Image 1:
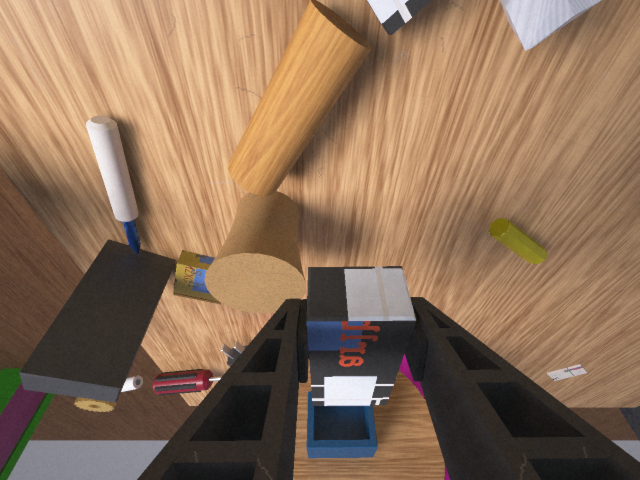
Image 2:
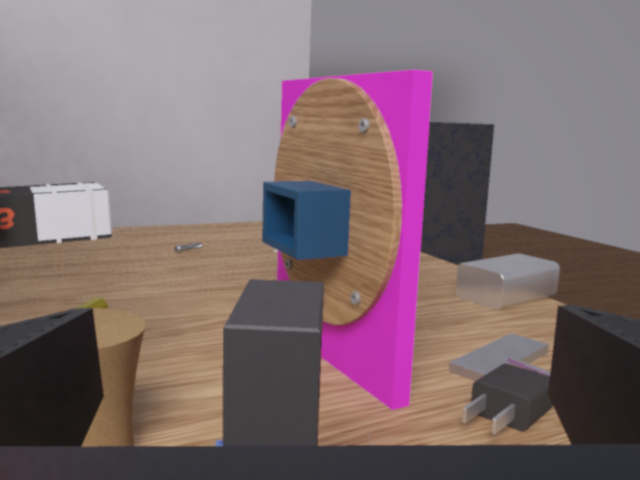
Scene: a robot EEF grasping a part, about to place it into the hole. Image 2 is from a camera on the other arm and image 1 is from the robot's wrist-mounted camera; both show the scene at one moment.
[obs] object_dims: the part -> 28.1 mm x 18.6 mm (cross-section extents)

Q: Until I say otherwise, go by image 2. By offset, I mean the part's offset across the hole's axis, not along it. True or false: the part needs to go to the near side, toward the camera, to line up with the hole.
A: False

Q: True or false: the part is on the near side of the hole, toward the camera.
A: True

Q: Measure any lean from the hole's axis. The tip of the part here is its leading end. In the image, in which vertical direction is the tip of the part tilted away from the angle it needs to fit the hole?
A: Up

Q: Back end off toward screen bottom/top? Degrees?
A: Toward screen bottom, 2°

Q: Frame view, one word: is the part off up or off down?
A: up

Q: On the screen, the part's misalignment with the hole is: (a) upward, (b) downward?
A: (a) upward
